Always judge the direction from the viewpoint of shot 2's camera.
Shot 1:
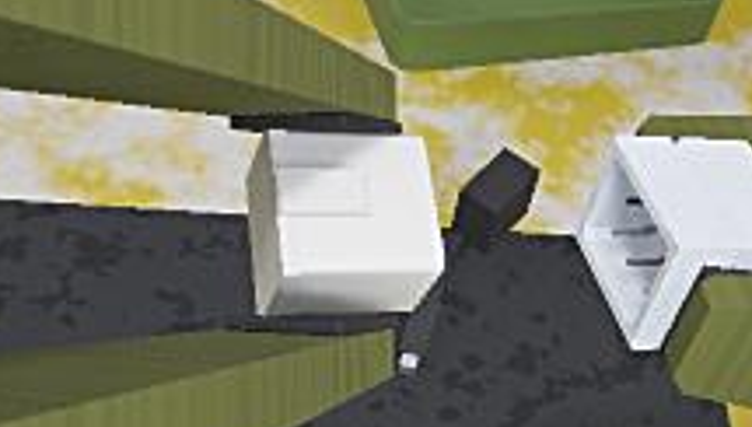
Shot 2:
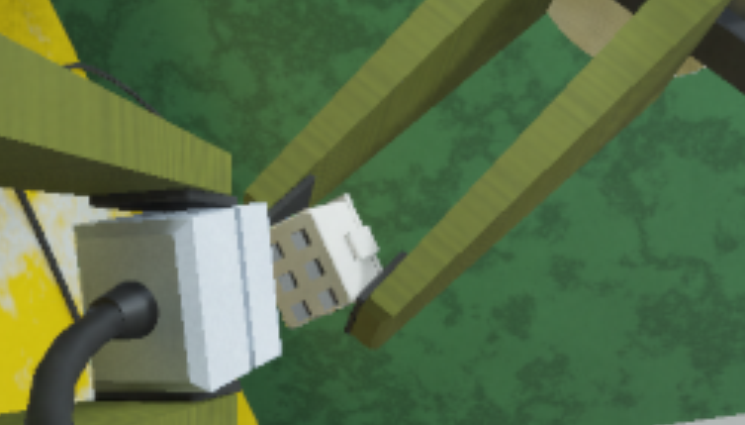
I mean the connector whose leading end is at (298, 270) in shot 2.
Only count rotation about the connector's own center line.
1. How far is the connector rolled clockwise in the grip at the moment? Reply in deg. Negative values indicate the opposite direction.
27
